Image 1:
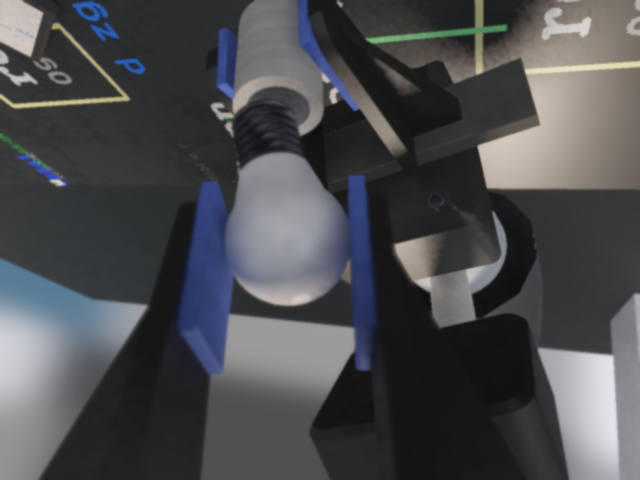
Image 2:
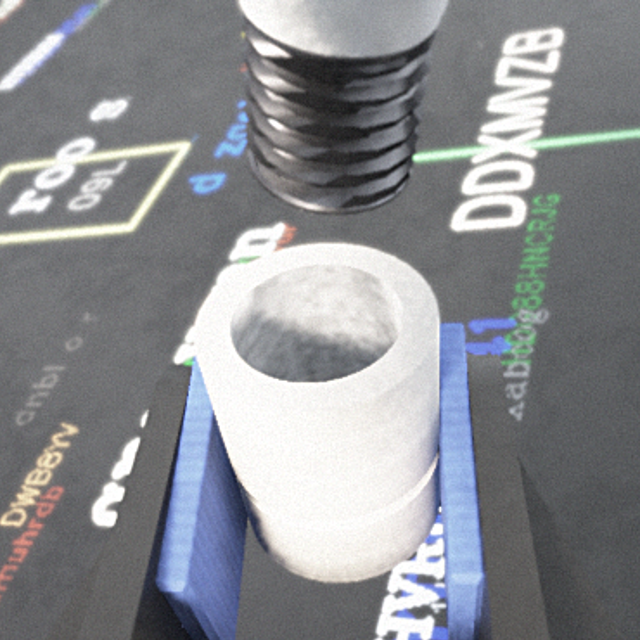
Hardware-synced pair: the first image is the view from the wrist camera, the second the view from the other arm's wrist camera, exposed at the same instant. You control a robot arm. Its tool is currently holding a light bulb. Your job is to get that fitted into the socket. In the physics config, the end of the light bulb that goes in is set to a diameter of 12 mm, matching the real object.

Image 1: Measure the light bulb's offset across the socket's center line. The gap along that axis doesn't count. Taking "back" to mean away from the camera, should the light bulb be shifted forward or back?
back

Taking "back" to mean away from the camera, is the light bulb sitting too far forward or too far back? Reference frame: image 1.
too far forward

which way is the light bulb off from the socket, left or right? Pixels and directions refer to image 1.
left

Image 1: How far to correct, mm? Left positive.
-2.7 mm

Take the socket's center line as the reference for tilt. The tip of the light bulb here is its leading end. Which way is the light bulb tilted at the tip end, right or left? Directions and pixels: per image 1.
Left

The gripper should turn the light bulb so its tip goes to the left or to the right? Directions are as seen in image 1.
So the tip goes to the right.

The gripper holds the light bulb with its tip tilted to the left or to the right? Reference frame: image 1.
The tip is tilted to the left.
